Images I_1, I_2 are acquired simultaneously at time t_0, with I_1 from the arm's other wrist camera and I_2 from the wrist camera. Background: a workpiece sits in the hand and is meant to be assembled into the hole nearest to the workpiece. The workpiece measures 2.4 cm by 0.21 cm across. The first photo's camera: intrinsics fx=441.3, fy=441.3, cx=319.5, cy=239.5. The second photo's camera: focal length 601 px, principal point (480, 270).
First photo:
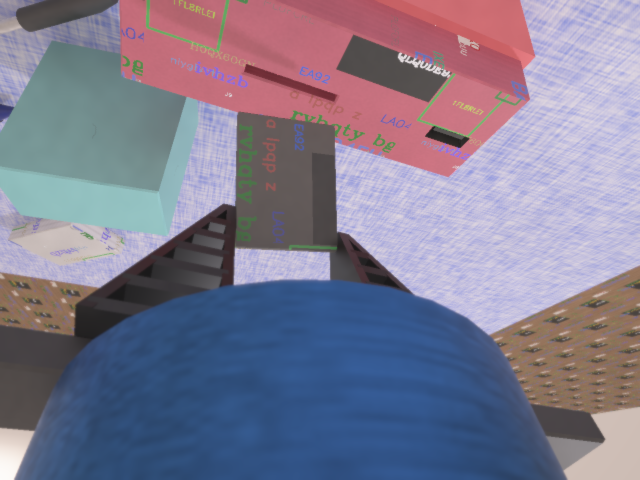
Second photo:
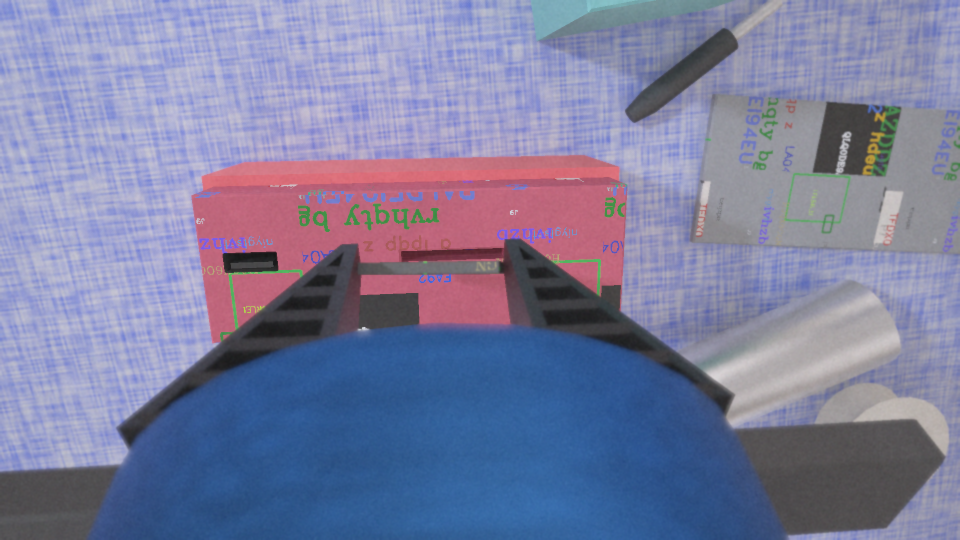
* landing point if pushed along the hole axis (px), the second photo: (452, 255)
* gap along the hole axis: 12.4 mm
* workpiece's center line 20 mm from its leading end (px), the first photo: (287, 199)
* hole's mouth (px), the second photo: (453, 255)
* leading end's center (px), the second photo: (455, 269)
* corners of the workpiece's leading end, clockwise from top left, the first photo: (238, 110), (334, 125), (331, 128), (236, 114)
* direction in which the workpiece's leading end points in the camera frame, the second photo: [0.11, 0.01, 0.99]
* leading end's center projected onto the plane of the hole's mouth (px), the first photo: (291, 84)
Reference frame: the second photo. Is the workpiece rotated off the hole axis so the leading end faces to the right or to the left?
right
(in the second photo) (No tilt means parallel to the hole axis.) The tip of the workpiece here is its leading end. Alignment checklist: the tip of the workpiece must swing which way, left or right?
left
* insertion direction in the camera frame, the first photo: [0.06, -0.87, 0.49]
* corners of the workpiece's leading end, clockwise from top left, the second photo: (401, 265), (510, 264), (510, 274), (401, 275)
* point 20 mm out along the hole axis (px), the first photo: (283, 144)
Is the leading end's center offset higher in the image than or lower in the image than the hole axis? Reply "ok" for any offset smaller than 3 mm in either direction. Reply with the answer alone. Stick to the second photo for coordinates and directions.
ok
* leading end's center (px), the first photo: (287, 120)
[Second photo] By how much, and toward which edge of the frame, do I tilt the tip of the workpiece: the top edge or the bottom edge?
16° toward the top edge
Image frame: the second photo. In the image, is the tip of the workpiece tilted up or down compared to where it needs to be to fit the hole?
down
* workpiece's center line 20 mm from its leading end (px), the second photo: (439, 268)
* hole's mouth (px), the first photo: (291, 84)
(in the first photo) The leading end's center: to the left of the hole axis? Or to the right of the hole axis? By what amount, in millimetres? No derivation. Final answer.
0.1 mm right
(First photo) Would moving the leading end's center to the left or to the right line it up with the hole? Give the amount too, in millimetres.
0.1 mm left
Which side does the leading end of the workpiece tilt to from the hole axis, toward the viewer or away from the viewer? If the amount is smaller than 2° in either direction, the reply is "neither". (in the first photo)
toward
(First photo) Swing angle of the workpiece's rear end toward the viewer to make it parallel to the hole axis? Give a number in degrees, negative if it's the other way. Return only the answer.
18
